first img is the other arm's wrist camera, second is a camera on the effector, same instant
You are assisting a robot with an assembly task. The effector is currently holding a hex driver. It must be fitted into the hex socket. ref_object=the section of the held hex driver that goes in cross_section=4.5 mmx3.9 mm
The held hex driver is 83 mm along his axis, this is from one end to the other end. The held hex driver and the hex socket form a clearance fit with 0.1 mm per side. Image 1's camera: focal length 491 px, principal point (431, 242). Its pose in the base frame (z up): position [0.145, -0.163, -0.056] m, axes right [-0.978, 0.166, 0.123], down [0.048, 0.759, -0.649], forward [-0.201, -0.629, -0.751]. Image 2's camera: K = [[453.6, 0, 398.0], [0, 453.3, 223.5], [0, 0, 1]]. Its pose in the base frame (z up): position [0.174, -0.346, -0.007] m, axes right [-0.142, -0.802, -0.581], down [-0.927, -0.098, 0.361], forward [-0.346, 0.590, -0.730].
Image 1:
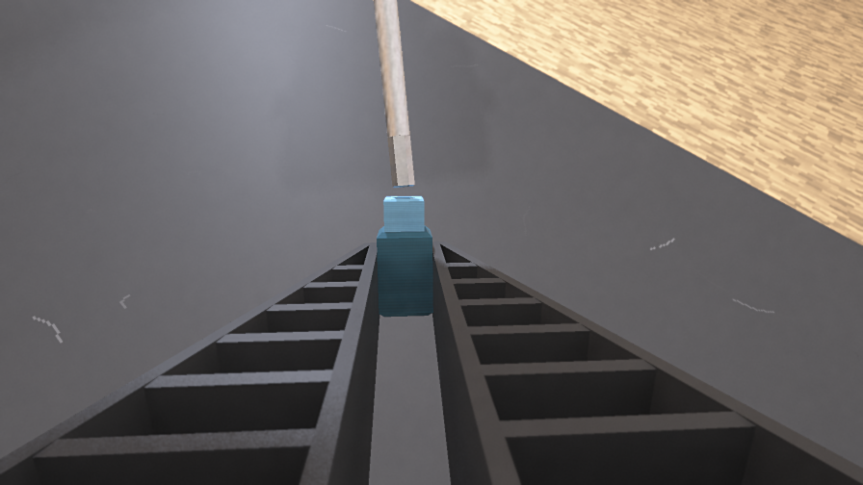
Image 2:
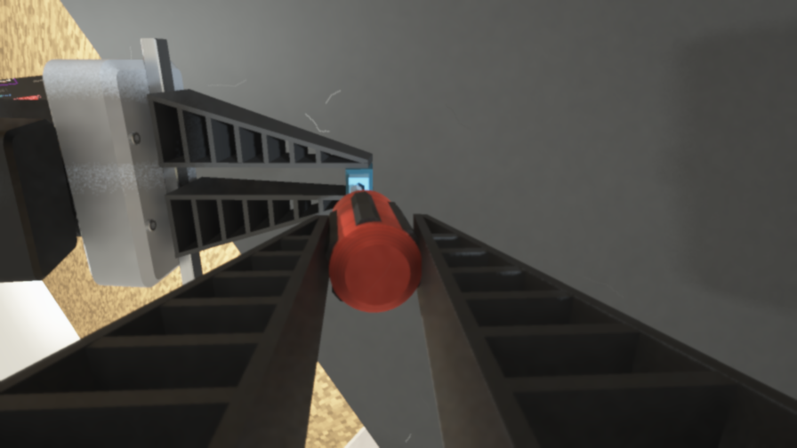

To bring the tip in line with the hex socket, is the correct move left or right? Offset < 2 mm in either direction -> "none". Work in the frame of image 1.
none

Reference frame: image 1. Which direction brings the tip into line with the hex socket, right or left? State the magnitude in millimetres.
0.0 mm

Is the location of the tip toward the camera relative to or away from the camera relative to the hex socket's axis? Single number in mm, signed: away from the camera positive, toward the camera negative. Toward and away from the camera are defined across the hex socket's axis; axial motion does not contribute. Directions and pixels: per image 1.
-1.1

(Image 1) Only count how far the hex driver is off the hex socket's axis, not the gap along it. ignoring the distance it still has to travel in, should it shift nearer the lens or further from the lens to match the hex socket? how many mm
further from the lens, 1.1 mm

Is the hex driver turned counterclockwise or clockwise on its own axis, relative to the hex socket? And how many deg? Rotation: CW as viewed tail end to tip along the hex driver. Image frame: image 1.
0 deg

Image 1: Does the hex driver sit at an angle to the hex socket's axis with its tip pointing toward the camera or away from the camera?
Toward

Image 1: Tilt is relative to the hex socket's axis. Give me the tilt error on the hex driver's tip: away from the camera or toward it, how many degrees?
Toward the camera, 5°

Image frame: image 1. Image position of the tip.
(403, 186)

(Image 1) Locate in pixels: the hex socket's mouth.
(403, 197)

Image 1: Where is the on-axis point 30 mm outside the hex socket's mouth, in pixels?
(400, 43)

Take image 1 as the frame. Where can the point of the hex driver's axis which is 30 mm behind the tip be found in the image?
(388, 33)

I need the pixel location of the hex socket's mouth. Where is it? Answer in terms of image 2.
(358, 188)

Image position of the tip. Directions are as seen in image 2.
(355, 190)

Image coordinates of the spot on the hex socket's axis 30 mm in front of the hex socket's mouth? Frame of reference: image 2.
(356, 214)

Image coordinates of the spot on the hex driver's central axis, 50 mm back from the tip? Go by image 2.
(365, 227)

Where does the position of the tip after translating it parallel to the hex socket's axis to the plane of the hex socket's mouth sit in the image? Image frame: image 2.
(356, 188)

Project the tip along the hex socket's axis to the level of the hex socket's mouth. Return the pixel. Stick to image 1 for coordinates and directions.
(403, 198)
